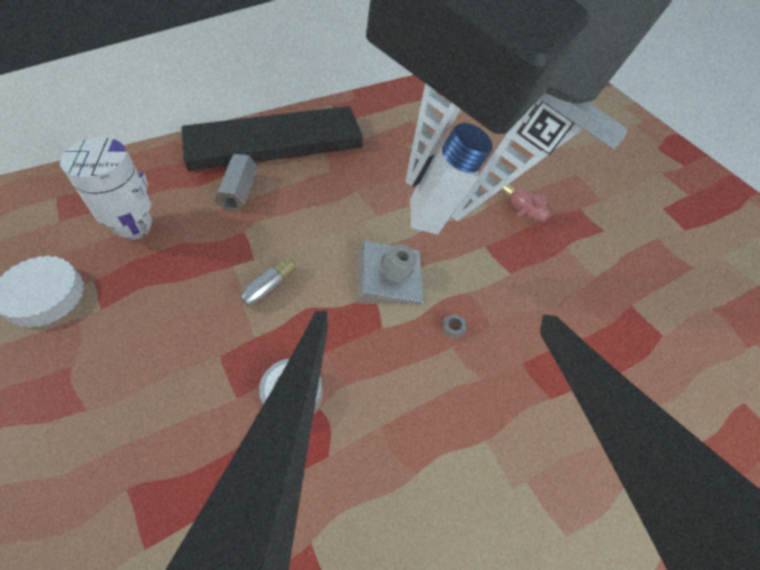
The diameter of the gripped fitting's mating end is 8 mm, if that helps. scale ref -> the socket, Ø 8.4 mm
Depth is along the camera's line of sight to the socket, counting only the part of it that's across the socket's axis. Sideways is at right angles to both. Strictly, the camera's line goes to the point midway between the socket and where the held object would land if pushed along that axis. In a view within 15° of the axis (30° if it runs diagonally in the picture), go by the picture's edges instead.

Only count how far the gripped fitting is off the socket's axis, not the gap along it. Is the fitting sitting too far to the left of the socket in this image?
Yes
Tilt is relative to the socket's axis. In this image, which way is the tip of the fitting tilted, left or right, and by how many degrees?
Left, 2 degrees
